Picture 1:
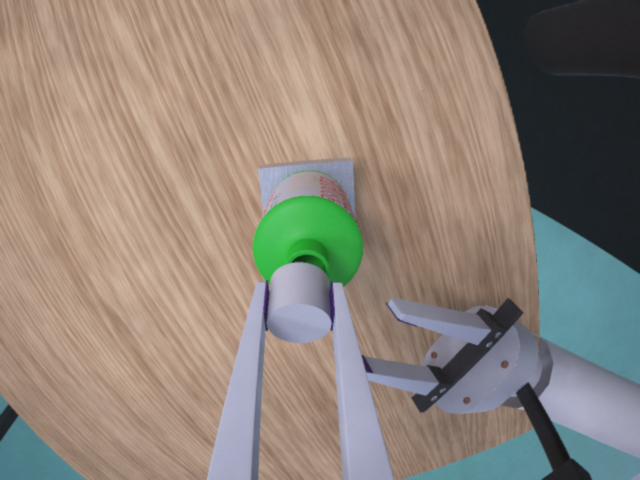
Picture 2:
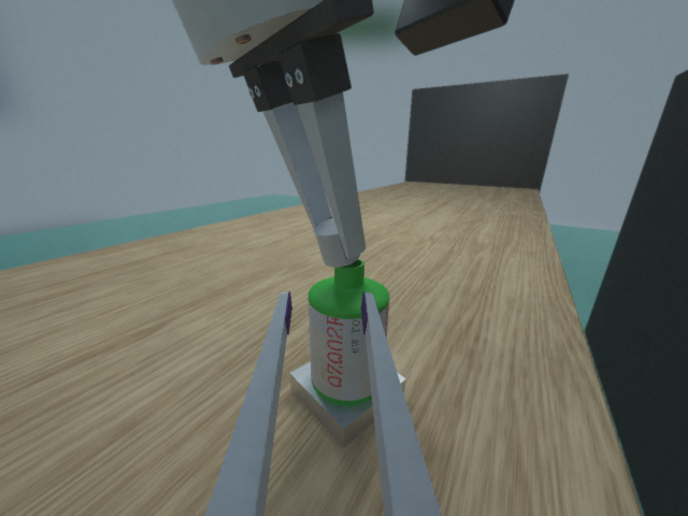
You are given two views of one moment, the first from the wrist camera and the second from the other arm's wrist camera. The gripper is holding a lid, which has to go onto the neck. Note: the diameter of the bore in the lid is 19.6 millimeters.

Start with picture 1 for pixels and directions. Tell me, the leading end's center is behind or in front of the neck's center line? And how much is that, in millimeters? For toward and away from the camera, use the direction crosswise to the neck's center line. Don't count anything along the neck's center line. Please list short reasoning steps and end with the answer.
Picture 1: leading end at (299, 283), neck at (307, 271)
Picture 2: leading end at (341, 256), neck at (349, 262)
Let g be the gap along the axis, d the offset away from picture 1's camera, and s the offset to the right in picture 1
s ≈ -2.7 mm
In picture 1 it looks 4.7 mm out along the axis: 0.45 g + 0.89 d + 0.02 s = 4.7
In picture 2 it looks 3.3 mm out along the axis: 0.93 g - 0.21 d - 0.29 s = 3.3
Solving: g = 3.5 mm, d = 3.6 mm
Final answer: behind, 3.6 mm
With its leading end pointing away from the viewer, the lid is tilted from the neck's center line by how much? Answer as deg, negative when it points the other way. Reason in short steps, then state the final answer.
If it were straight, the lid would be seen about 29° from end-on
It's seen about 46° from end-on
Its back end leans 46 - 29 = 17° away from the viewer, so its leading end points toward the viewer
Final answer: -17
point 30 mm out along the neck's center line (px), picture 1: (306, 314)
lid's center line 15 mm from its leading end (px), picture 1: (299, 313)
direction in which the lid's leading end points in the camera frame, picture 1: [-0.03, -0.62, 0.78]
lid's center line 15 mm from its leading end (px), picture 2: (336, 234)
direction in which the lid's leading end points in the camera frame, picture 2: [0.22, 0.84, 0.51]
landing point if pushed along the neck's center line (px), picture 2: (341, 262)
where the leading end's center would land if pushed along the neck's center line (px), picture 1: (299, 279)
